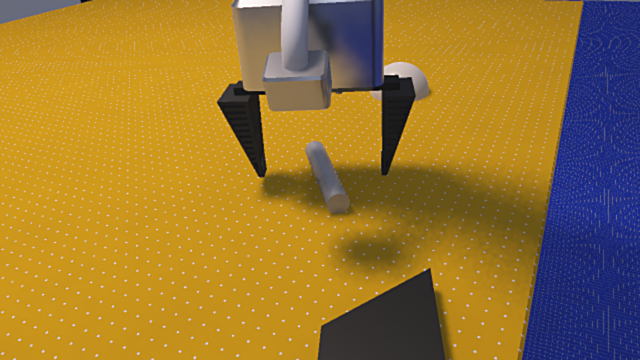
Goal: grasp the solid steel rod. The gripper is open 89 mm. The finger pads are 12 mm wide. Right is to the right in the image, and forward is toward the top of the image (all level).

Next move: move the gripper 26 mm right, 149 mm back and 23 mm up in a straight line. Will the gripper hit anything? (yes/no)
no
